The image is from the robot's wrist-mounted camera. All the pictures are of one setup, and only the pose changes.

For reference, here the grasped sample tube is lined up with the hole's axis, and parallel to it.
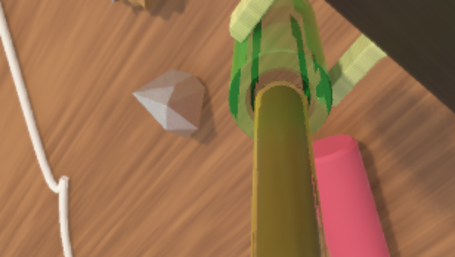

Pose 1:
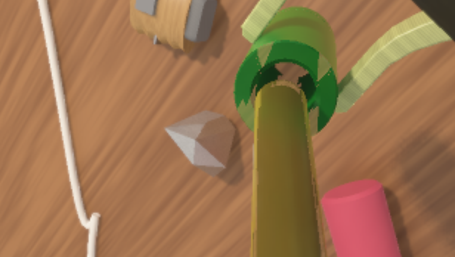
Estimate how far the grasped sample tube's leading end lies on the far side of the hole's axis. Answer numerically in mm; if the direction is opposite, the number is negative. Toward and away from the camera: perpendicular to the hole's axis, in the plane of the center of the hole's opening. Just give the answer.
1.7
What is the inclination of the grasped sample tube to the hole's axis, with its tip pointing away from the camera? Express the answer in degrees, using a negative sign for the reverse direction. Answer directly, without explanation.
-7
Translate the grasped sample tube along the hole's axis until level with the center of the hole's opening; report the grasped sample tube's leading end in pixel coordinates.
[281, 101]
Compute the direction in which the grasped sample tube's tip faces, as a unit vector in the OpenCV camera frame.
[0.00, -0.65, 0.76]

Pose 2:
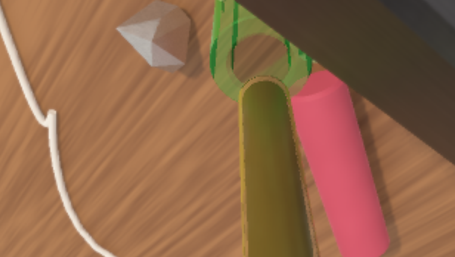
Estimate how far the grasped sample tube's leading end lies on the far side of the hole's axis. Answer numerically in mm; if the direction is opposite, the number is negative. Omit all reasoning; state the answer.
3.3
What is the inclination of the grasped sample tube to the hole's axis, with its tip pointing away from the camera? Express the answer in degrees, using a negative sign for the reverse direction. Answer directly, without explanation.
8
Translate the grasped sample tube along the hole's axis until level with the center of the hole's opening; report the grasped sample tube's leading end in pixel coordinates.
[263, 77]
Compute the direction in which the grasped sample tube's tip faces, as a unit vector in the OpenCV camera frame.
[-0.05, -0.66, 0.75]

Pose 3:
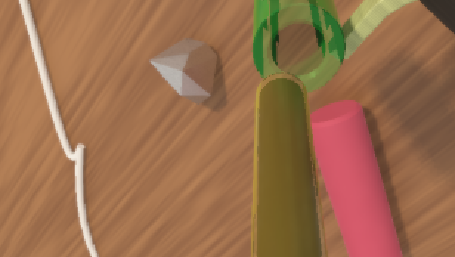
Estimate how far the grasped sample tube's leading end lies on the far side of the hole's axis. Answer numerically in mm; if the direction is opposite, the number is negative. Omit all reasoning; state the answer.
0.0
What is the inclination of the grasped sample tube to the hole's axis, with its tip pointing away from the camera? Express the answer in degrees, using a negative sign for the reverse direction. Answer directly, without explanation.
0
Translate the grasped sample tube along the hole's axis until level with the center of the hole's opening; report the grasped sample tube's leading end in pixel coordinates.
[279, 54]
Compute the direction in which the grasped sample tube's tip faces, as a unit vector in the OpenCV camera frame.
[0.00, -0.67, 0.74]

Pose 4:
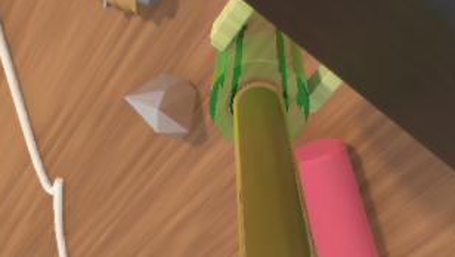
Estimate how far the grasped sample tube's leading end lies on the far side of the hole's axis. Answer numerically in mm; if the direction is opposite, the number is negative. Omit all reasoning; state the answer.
-3.2
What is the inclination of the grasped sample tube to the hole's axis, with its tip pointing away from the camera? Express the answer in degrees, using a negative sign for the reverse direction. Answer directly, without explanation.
0
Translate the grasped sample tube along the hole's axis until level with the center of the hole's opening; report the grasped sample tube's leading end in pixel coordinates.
[258, 96]
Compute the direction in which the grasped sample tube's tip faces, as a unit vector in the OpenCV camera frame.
[-0.07, -0.65, 0.76]
